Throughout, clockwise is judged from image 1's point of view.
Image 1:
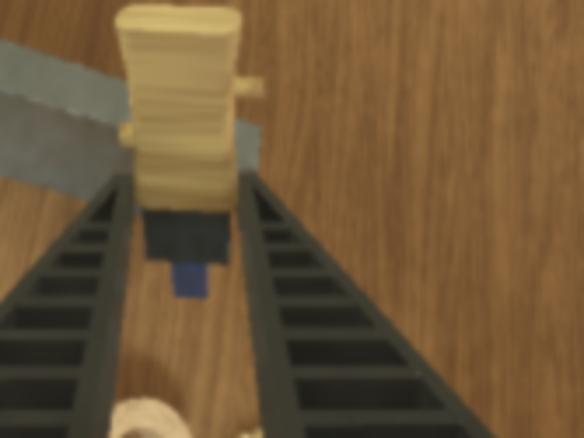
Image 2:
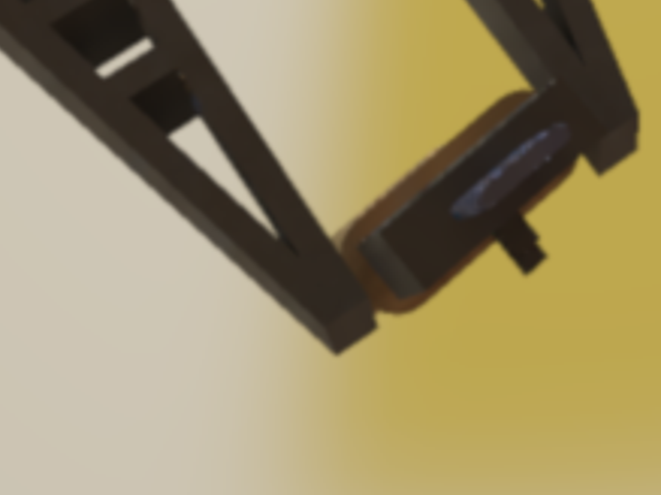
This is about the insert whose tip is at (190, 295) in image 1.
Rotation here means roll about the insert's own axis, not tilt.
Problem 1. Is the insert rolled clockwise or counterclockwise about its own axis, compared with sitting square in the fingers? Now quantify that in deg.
7° clockwise
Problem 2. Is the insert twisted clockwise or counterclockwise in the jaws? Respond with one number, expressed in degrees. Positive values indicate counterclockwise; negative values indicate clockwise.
-7
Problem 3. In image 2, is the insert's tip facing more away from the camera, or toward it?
toward
